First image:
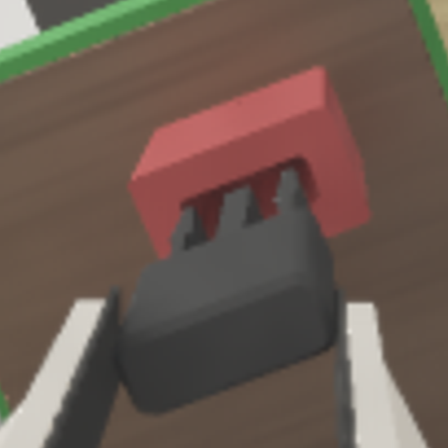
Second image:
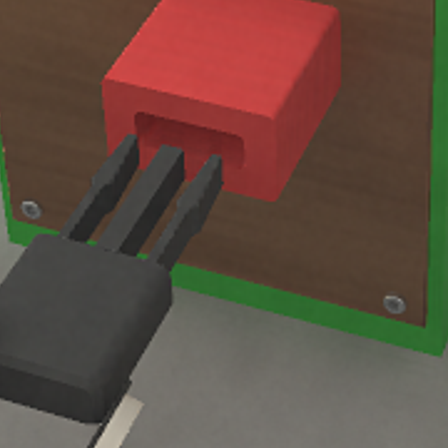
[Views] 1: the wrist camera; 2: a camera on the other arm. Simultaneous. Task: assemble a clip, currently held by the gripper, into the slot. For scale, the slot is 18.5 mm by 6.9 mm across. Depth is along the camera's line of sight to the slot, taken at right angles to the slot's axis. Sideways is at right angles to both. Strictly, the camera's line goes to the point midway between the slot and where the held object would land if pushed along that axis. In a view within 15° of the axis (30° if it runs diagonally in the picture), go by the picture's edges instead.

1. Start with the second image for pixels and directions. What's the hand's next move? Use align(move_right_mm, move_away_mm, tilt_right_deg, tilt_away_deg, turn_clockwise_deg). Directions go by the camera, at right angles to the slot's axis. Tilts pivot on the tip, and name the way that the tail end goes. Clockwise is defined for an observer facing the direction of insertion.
align(0.3, 0.3, 0, 0, 0)

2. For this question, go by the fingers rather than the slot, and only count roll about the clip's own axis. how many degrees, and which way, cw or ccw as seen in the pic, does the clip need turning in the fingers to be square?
22° cw

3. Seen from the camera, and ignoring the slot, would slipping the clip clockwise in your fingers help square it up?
Yes

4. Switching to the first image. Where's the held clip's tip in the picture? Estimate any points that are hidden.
[246, 209]

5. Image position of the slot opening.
[250, 200]

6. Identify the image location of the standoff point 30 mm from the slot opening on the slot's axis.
[238, 276]

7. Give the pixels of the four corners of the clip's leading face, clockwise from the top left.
[182, 210], [294, 167], [310, 207], [199, 250]

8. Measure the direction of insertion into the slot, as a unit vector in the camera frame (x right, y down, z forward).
[-0.03, -0.22, 0.98]

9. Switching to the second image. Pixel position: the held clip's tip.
[175, 159]

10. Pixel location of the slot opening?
[189, 140]

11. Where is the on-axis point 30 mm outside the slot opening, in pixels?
[101, 276]

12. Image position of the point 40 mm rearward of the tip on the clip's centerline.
[50, 351]

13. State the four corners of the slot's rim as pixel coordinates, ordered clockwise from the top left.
[133, 110], [243, 136], [245, 170], [136, 143]

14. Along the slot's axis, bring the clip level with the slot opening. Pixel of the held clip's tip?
[188, 138]

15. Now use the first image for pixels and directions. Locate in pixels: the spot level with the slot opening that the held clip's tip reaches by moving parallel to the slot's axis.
[248, 198]

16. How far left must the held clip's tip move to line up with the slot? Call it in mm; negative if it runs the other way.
-0.3
